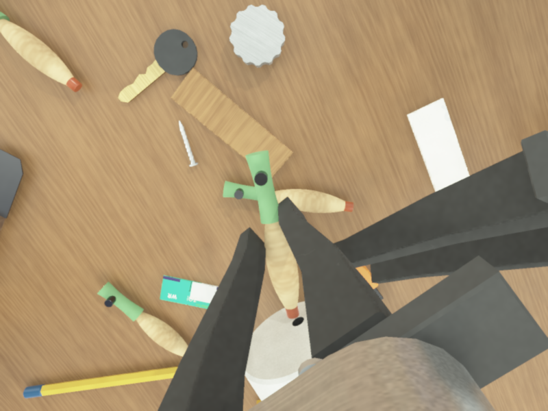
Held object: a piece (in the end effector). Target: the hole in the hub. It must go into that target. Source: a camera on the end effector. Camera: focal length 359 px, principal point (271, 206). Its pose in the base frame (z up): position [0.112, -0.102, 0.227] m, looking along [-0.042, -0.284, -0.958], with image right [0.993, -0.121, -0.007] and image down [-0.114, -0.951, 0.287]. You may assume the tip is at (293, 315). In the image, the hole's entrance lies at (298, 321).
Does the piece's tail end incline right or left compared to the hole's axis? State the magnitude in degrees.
right, 15°
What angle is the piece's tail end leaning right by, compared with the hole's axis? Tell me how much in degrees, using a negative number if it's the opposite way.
15
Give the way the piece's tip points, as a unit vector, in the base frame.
[0.09, -1.00, 0.01]
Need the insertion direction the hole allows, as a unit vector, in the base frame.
[0.35, -0.94, 0.00]
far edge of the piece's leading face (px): (291, 312)
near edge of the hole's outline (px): (299, 324)
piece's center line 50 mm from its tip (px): (272, 221)
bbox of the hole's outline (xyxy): [292, 316, 304, 326]
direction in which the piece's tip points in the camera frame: [0.21, 0.94, 0.27]
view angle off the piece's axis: 57°
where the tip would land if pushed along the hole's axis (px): (296, 320)
